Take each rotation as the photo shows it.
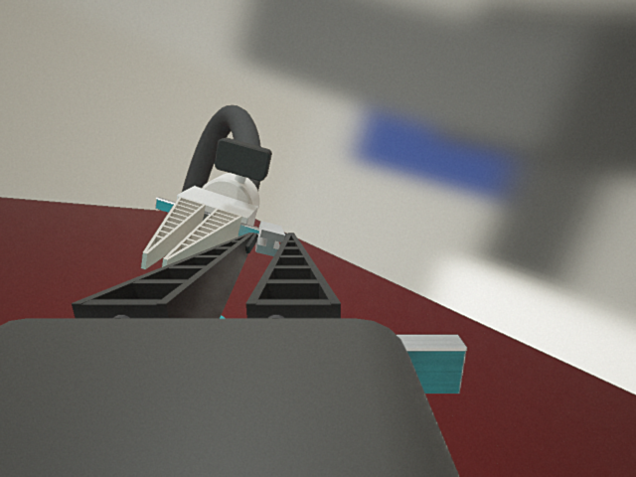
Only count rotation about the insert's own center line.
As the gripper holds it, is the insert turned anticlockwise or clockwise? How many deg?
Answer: clockwise, 16 degrees

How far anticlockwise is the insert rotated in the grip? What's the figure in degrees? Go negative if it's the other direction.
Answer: -16

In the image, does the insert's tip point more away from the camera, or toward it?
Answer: away
